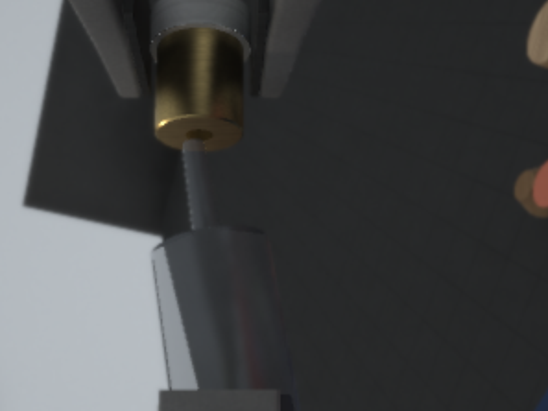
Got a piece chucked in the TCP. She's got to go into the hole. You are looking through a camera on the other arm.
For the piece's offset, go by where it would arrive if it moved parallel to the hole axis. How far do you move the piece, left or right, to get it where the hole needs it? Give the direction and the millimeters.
1.1 mm right
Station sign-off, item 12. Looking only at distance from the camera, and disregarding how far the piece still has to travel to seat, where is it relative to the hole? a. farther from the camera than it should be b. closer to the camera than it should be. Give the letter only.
b
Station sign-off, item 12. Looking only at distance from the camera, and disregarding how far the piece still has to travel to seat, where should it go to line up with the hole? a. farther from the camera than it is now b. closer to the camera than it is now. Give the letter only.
a
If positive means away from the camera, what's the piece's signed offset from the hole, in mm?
-10.6 mm
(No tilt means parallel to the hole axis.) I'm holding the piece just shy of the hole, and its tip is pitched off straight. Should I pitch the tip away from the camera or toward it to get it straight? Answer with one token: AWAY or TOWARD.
TOWARD
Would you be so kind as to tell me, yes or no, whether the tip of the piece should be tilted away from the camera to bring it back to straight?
No
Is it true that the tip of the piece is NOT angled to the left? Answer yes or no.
no
